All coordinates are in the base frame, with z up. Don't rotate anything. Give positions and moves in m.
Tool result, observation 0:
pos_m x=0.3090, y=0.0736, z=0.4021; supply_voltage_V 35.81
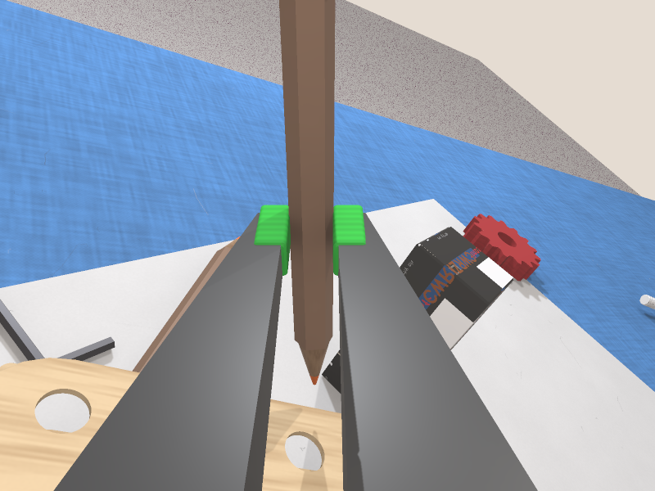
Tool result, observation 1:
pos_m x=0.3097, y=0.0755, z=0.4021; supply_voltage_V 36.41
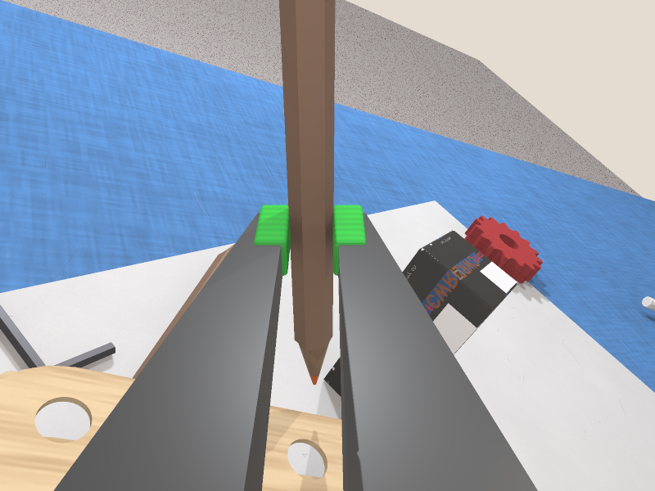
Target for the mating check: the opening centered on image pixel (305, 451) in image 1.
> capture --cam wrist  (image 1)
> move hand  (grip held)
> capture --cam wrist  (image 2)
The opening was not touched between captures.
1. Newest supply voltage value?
36.41 V
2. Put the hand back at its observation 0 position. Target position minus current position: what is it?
x=-0.0007, y=-0.0019, z=0.0000
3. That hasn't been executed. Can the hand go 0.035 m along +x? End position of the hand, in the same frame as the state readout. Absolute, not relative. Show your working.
Now at x=0.3097, y=0.0755, z=0.4021
Move by x=0.0350, y=0.0000, z=0.0000
x: 0.3097 + 0.0350 = 0.3447
y: 0.0755 + 0.0000 = 0.0755
z: 0.4021 + 0.0000 = 0.4021
Answer: x=0.3447, y=0.0755, z=0.4021
